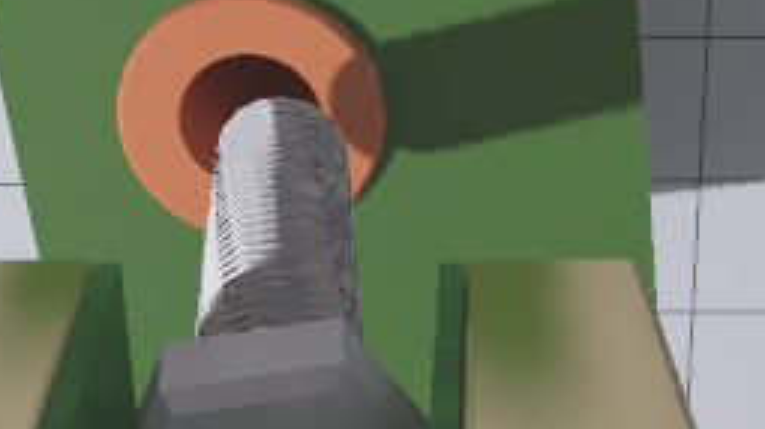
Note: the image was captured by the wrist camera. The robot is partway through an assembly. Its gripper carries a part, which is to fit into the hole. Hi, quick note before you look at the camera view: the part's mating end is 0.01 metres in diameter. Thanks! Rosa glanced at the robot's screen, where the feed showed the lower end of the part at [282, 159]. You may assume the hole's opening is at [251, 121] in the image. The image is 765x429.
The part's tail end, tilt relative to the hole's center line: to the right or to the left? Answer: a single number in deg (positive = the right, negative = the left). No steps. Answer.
2.5
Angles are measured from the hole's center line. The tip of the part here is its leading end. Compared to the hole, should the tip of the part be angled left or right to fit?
Right.
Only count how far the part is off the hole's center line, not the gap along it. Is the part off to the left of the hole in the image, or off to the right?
It's off to the right.
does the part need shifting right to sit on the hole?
no
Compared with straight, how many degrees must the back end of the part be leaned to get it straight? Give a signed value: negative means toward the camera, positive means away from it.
+6.9°
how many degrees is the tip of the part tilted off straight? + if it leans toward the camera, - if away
-6.9°
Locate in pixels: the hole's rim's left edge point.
[179, 107]
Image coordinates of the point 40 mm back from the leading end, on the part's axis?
[278, 378]
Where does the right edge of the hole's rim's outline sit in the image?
[322, 135]
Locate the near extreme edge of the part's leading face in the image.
[293, 97]
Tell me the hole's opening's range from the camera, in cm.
16.6 cm
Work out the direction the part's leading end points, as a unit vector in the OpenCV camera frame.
[-0.09, -0.40, 0.91]
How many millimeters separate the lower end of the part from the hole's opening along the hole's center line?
6 mm
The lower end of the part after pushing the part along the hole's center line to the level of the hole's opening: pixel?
[287, 125]
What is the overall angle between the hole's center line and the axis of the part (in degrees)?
7.3 degrees
